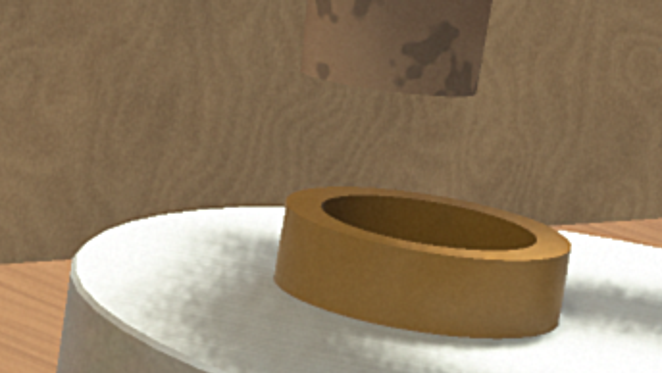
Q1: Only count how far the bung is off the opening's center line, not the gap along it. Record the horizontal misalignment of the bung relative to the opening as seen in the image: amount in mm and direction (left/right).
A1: 4.6 mm left
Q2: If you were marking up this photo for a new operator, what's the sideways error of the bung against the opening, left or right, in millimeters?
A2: Left, 4.6 mm
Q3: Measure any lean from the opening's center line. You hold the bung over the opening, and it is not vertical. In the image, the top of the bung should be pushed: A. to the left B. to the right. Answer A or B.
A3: B
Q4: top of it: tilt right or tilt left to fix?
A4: right
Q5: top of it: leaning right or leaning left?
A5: left
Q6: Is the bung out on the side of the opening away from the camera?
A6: Yes
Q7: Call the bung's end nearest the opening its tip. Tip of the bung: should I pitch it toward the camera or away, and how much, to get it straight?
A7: Away, 3.7°
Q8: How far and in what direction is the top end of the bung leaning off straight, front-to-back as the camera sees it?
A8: 3.7° away from the camera
